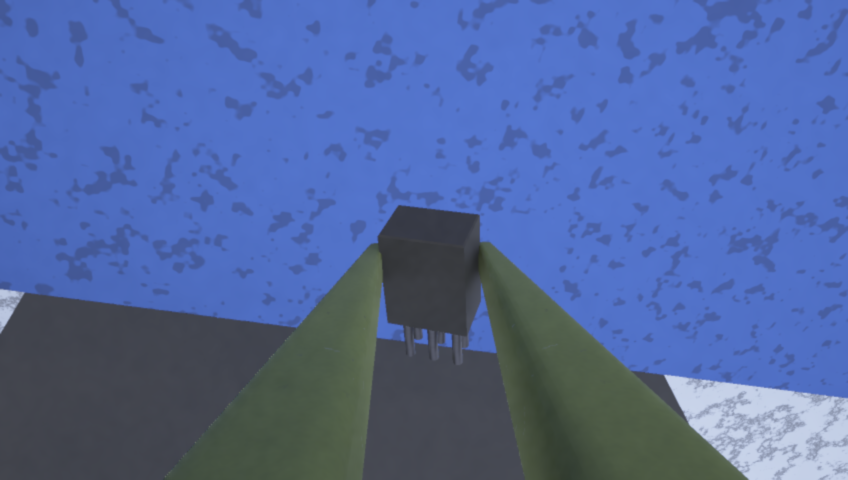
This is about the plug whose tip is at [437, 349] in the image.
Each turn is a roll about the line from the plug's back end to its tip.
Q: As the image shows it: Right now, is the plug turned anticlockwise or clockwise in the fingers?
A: Clockwise
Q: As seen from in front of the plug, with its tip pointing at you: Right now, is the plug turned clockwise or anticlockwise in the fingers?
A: Anticlockwise
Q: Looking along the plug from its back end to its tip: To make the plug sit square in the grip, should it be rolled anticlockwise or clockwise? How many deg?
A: Anticlockwise, 19°
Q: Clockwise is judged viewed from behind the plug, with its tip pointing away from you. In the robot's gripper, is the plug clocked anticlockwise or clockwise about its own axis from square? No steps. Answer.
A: Clockwise
